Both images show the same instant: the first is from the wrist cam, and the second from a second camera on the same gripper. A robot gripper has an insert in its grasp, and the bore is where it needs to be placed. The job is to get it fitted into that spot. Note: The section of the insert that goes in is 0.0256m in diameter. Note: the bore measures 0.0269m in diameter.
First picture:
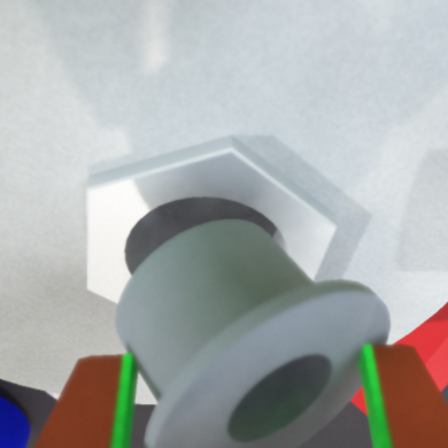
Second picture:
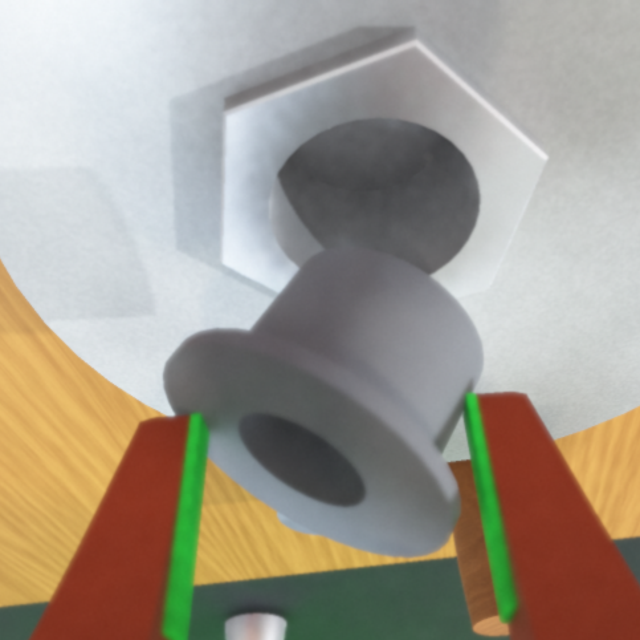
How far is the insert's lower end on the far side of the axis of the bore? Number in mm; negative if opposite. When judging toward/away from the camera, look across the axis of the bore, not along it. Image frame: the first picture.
-7
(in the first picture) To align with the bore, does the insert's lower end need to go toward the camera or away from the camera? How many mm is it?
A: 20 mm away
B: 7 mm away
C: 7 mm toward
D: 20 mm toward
B
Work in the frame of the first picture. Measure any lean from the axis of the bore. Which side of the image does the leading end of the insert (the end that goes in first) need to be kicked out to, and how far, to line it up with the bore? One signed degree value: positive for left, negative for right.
-30°
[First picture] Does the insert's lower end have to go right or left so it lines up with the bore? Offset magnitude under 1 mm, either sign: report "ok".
ok
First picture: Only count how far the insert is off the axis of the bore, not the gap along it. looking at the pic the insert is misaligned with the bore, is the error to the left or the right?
to the left
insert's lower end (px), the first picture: [201, 294]
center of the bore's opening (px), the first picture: [207, 260]
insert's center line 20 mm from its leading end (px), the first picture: [280, 397]
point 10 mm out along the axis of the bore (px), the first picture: [206, 306]
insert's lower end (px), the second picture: [384, 331]
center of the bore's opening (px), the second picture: [375, 214]
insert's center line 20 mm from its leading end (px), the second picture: [302, 459]
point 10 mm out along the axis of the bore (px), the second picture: [380, 268]
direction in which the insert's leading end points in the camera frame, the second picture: [0.45, -0.70, 0.55]
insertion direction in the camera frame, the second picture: [-0.06, -0.77, 0.63]
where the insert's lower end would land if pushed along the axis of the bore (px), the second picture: [377, 256]
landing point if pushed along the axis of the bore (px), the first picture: [203, 229]
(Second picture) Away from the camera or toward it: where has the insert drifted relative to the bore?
Away from it
